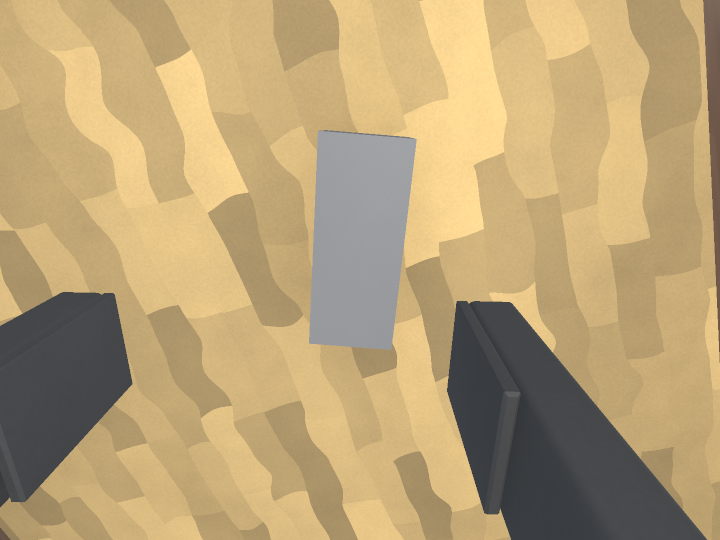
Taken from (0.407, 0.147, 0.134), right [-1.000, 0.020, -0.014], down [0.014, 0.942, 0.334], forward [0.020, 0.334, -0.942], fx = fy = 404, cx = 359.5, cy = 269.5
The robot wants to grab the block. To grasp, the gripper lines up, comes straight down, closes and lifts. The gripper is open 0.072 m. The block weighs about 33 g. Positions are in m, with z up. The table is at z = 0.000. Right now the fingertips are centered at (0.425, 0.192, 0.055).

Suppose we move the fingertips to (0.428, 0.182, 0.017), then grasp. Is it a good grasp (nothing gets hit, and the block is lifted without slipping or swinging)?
Yes
